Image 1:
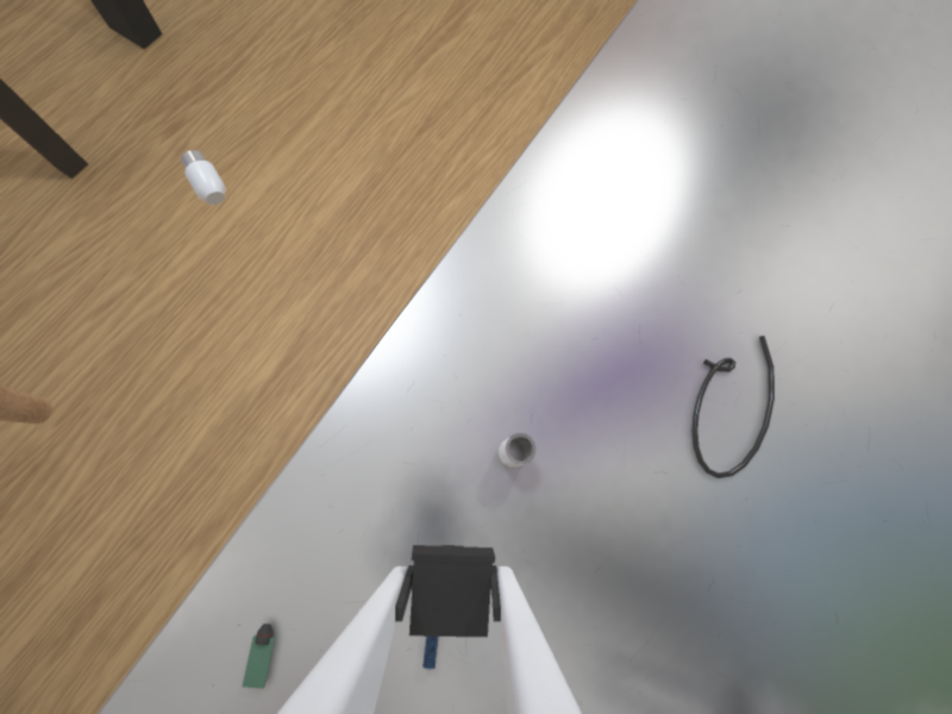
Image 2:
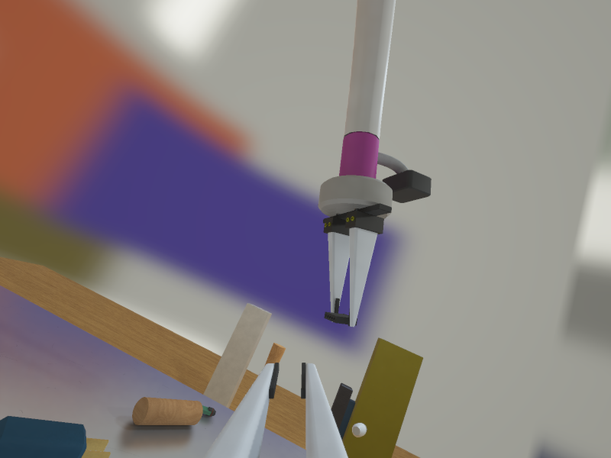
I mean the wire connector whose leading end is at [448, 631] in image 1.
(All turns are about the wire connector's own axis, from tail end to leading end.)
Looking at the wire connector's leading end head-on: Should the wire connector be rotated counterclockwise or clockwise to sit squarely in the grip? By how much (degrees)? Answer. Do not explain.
Counterclockwise, 5°
